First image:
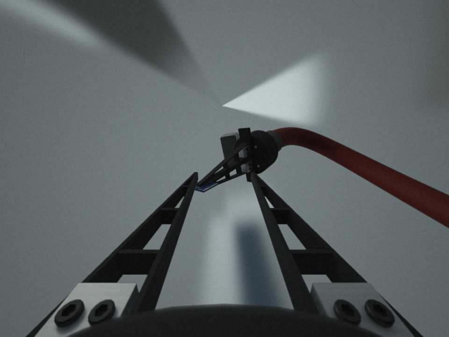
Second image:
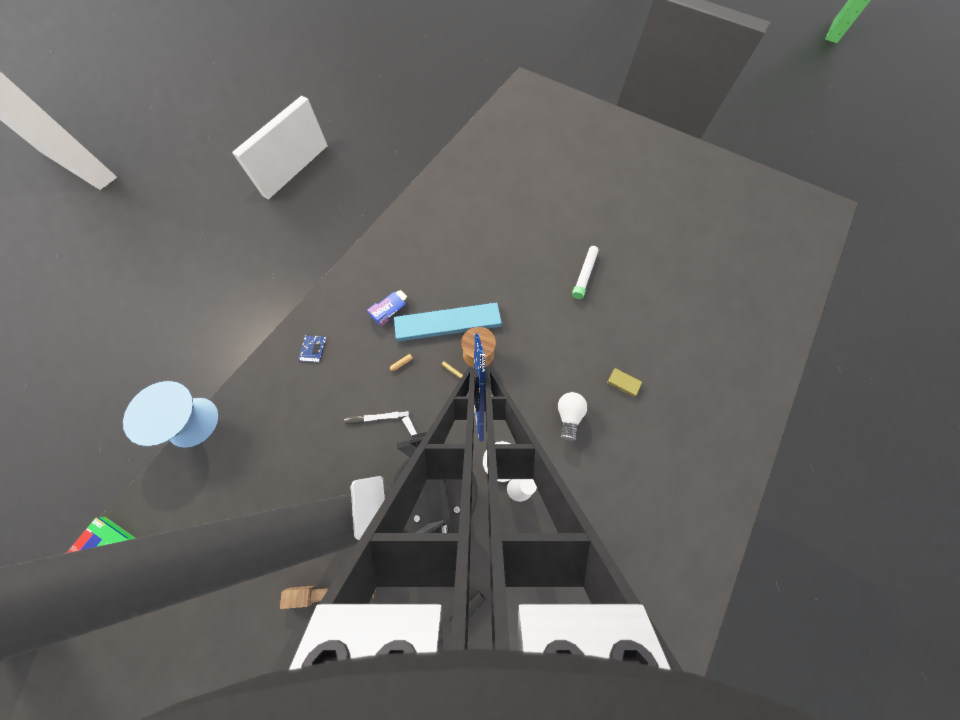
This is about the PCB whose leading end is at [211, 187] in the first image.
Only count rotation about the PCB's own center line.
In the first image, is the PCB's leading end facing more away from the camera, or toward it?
toward
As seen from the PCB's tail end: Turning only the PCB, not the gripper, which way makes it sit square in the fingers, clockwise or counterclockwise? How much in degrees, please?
clockwise, 5 deg
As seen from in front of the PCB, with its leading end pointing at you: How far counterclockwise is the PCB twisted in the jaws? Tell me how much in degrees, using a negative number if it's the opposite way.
-5
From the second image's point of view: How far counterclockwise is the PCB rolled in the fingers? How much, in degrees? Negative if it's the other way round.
5
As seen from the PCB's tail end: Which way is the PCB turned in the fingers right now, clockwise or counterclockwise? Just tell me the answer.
counterclockwise
